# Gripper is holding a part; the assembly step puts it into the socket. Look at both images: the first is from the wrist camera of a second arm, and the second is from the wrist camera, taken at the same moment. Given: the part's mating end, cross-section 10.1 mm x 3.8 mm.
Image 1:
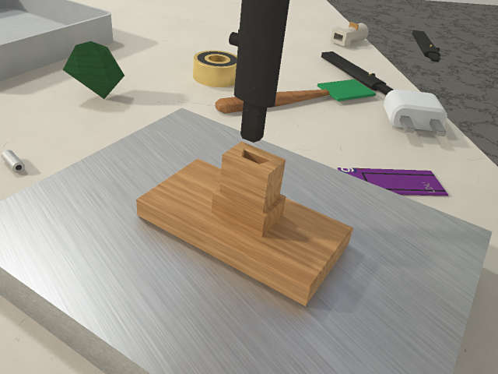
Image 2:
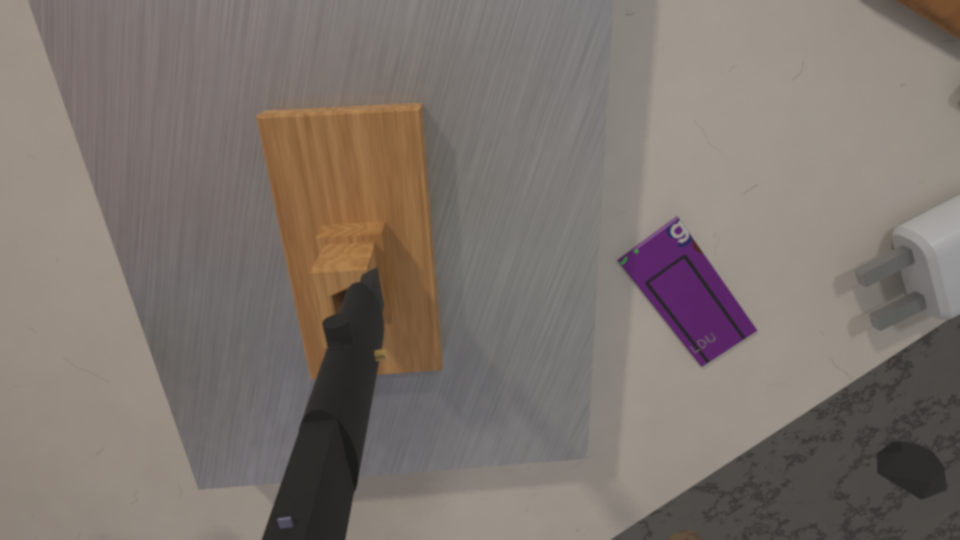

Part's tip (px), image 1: [249, 139]
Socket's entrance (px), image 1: [254, 157]
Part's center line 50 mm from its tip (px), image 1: [263, 10]
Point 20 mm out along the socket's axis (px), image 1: [259, 110]
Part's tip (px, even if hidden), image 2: [373, 283]
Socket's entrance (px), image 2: [344, 310]
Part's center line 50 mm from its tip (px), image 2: [337, 426]
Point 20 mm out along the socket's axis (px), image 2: [329, 355]
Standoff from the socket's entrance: 1.5 mm
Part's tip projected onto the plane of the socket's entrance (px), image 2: [374, 280]
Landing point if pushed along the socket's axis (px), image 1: [249, 142]
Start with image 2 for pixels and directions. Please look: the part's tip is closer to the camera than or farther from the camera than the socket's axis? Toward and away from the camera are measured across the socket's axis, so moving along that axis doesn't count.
Closer
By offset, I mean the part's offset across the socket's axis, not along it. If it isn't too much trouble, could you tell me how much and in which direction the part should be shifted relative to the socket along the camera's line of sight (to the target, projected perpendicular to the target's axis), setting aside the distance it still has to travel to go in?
9.9 mm away from the camera
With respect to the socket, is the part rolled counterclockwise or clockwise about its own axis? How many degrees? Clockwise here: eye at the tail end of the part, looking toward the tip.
Counterclockwise, 3°
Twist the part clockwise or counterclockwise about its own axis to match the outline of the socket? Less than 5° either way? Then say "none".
none
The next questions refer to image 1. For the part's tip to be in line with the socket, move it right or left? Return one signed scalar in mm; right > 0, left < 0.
2.6
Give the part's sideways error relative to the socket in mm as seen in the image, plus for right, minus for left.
-2.6 mm
